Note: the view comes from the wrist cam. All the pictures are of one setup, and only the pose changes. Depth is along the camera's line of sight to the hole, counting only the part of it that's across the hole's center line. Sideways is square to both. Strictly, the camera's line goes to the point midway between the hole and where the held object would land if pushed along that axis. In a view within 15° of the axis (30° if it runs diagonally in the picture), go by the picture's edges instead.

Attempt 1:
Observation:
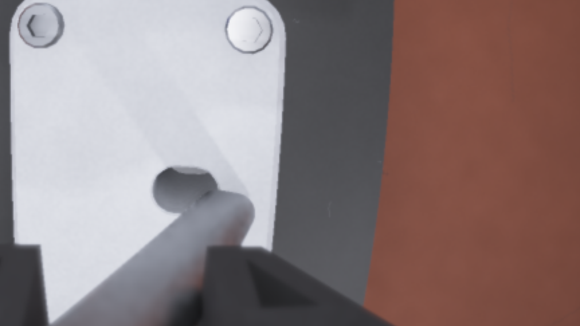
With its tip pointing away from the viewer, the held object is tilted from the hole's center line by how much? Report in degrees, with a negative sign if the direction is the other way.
+6
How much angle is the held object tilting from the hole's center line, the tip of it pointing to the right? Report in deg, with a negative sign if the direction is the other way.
+10
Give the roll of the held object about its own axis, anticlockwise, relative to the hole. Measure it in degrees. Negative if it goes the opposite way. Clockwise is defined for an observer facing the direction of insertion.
-5
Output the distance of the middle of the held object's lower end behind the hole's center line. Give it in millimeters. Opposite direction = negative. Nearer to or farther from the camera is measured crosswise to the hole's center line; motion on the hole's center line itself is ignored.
+1.9
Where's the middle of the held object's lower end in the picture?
[225, 211]
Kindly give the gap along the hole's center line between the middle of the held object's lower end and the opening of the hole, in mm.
2.1

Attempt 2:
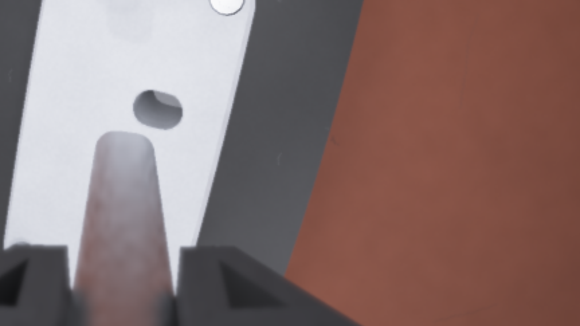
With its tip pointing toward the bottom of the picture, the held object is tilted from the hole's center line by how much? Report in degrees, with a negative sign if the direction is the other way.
-3
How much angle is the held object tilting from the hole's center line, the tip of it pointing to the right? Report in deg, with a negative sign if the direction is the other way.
-12
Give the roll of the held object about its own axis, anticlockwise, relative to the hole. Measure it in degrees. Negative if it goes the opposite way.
+3
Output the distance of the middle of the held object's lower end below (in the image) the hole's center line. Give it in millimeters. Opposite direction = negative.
+0.3
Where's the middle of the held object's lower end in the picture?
[124, 151]
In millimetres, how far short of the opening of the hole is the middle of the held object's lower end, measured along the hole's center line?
Unclear when looking along the axis: roughly 29 to 42 mm. A side view would settle it.

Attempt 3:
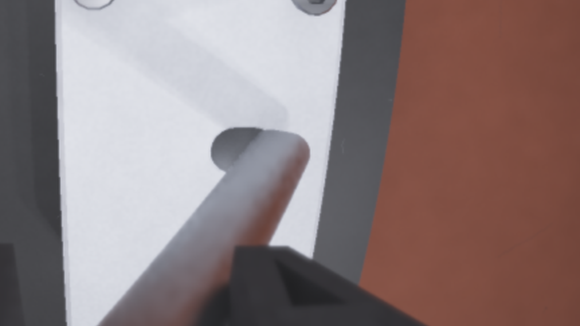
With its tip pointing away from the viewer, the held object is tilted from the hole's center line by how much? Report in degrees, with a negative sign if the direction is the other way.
+15
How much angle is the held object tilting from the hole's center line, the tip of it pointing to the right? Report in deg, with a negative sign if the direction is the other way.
+20
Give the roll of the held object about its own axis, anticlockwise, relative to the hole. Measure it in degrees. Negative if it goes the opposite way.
0
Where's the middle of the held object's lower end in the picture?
[280, 151]
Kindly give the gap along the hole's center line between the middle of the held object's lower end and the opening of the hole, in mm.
4.2

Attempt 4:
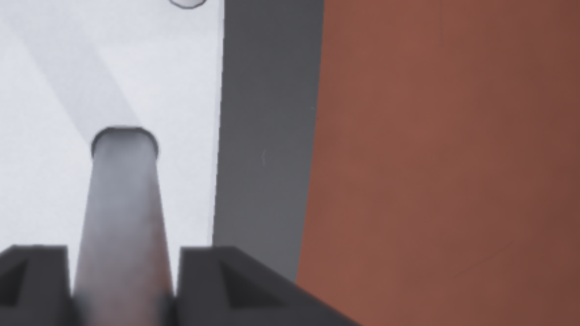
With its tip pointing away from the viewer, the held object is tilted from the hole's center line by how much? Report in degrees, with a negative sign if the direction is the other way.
0
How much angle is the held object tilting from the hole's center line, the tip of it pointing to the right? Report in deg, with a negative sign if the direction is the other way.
0
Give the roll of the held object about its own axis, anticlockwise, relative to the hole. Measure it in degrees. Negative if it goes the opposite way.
0
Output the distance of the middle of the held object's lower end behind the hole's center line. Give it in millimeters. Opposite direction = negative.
0.0
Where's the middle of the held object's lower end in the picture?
[124, 151]
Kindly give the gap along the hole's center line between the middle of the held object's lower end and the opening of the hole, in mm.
0.2

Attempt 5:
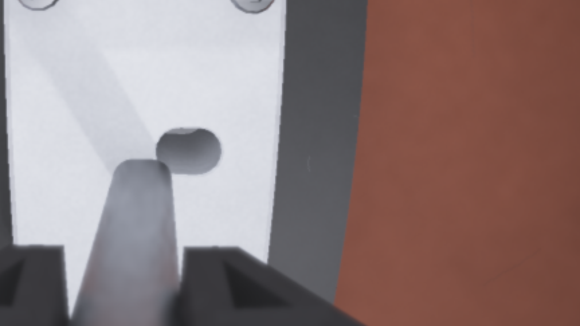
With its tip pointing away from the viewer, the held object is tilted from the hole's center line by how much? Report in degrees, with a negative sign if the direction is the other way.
+4
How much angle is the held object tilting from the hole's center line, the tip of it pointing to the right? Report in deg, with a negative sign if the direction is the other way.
+1
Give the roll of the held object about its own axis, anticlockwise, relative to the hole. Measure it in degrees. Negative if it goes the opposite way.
0
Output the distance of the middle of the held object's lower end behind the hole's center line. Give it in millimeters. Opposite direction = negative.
+2.4
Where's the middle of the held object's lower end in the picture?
[142, 179]
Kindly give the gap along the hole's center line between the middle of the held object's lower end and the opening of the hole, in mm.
2.2

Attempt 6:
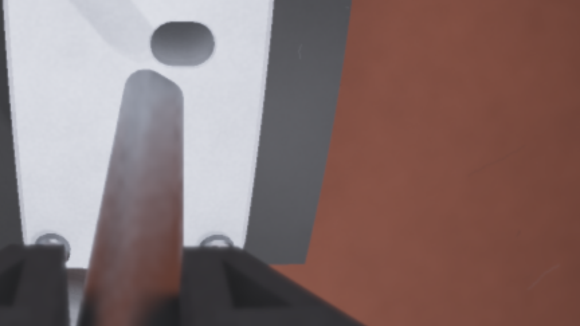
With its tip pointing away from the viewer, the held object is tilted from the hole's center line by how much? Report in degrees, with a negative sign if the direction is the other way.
-1
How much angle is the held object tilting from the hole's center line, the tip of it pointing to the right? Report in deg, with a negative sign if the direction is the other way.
+5
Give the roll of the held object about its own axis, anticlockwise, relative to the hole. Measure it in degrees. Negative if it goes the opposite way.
-31
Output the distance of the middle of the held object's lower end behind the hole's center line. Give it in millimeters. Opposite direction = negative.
+3.0
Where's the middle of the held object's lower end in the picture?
[154, 93]
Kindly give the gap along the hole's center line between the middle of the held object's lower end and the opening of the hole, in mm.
9.8

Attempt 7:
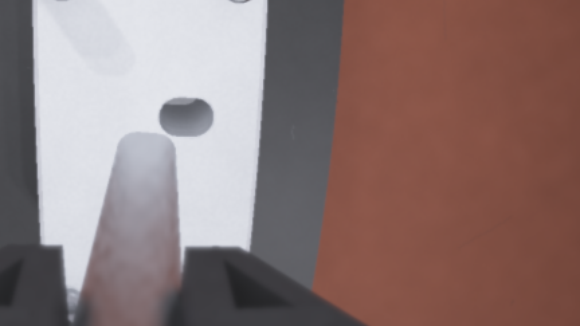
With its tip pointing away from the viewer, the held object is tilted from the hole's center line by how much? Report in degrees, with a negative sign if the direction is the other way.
0
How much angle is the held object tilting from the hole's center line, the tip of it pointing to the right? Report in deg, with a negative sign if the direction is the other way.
+2
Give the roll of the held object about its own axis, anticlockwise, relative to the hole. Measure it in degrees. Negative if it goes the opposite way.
-3
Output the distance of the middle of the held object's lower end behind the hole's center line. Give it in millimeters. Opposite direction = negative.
-1.7
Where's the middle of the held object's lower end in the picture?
[146, 152]
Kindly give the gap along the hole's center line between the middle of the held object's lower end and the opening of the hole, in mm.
20.9
